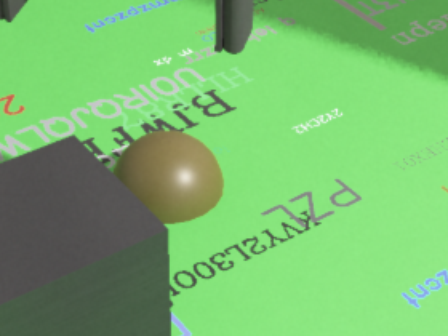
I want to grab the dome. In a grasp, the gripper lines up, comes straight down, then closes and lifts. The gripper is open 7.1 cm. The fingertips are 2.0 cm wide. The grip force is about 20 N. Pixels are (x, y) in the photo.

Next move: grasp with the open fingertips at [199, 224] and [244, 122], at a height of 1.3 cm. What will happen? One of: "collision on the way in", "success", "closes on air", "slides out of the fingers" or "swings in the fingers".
slides out of the fingers
